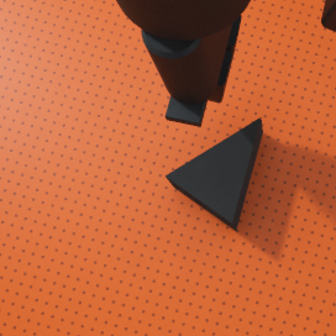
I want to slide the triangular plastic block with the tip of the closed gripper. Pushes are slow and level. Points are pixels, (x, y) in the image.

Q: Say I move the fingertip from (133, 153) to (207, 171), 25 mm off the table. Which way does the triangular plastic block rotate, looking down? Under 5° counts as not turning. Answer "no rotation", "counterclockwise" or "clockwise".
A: counterclockwise
